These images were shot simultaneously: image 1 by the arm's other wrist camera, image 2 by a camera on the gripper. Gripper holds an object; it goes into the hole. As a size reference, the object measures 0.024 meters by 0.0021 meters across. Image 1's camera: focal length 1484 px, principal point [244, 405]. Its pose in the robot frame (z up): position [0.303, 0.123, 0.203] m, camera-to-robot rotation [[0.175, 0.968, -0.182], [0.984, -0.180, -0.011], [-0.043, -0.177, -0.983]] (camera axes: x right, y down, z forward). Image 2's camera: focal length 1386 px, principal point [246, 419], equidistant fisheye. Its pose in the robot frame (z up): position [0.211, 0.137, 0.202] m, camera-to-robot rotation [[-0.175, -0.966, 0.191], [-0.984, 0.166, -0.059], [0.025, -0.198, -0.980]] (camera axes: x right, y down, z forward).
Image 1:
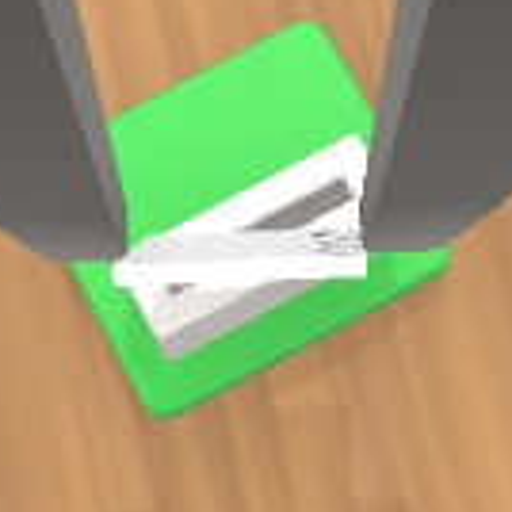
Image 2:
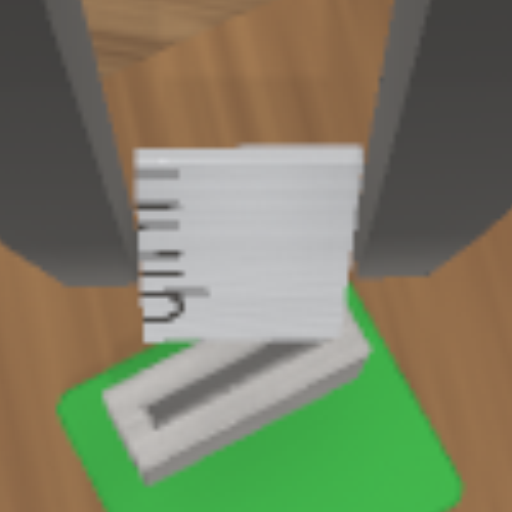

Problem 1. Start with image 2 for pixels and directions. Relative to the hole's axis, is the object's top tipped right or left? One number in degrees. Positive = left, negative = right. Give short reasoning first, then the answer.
Bottom at [241, 334]
30 mm back along its center line: [248, 166]
If it were straight, that would be at [248, 258]
The difference has a component of 1.0 px right
At about 9.63 px/mm, that's 1.0 / 9.63 = 0.1 mm
Its top leans asin(0.1 / 30) = 0° that way
=> 0

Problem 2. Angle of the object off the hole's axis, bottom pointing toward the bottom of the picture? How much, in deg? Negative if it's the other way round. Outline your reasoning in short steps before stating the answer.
Bottom at [241, 334]
30 mm back along its center line: [248, 166]
If it were straight, that would be at [248, 258]
The difference has a component of 99.6 px toward the top of the picture
At about 9.02 px/mm, that's 99.6 / 9.02 = 11.0 mm
Its top leans asin(11.0 / 30) = 22° that way, so its bottom points toward the bottom of the picture
=> 22

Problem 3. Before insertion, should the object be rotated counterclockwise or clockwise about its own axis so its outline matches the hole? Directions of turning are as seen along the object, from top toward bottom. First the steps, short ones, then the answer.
Across its bottom, its midline runs from [144, 336] to [339, 333]
Matched to the hole, that would run from [154, 371] to [325, 299]
So it's rolled about 26° clockwise
=> counterclockwise

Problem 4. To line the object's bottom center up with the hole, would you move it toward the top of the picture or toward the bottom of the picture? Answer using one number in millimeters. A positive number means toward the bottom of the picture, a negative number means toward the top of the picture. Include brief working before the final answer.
Bottom at [241, 334], hole at [237, 371]
Gap along the axis ≈ 7.1 mm
Pushed straight in, it lands at [240, 348]
Its miss has a component of 22.4 px toward the top of the picture
Scale that way ≈ 7.61 px/mm
Offset = 22.4 / 7.61 = 2.9 mm
=> 2.9
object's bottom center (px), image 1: [252, 240]
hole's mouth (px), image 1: [257, 233]
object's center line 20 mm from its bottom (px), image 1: [244, 257]
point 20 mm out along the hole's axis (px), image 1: [251, 179]
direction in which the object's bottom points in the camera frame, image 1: [0.04, -0.20, 0.98]
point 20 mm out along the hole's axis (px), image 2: [240, 330]
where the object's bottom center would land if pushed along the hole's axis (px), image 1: [254, 257]
